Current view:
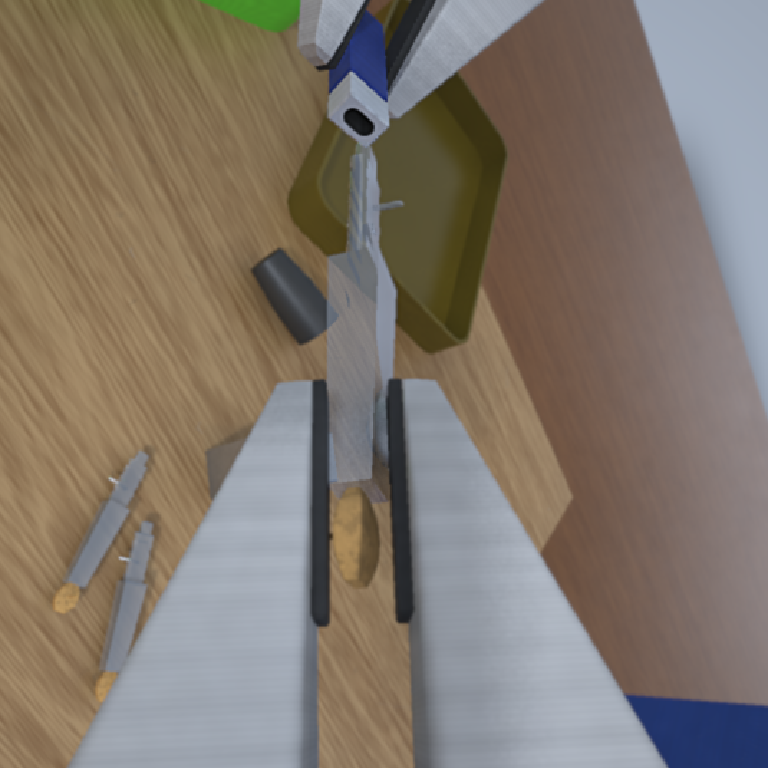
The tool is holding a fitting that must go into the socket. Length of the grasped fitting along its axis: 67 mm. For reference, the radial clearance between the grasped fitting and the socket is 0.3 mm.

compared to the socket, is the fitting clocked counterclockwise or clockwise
clockwise
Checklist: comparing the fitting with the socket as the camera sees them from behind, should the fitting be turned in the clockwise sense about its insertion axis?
No
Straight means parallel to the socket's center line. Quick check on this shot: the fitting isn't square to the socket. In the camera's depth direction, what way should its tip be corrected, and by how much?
Away from the camera, 2.1°
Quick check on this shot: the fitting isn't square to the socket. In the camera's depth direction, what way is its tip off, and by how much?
Toward the camera, 2.1°
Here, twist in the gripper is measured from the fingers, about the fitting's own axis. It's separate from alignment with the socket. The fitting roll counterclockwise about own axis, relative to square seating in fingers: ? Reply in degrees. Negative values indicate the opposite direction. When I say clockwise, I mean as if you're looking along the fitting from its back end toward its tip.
+17.6
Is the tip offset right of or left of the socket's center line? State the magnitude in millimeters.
1.0 mm right
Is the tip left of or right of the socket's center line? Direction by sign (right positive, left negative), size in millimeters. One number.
+1.0
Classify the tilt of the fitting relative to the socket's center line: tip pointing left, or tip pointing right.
Right
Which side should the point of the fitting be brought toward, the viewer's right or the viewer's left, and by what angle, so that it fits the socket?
The viewer's left, 2.0°
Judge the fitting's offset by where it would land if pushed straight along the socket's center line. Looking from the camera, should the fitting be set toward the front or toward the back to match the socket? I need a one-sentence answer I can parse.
It should be set toward the back.
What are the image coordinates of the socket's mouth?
(358, 122)
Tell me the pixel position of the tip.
(365, 154)
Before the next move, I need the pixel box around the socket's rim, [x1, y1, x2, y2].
[344, 109, 373, 135]
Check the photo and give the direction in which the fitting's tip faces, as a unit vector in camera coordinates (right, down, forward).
[-0.01, -0.89, 0.46]
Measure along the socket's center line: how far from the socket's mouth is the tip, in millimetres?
13.5 mm
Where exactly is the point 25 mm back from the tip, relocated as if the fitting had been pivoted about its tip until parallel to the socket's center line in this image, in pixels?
(369, 273)
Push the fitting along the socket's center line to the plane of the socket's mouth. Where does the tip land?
(364, 101)
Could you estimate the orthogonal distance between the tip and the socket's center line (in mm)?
3.8
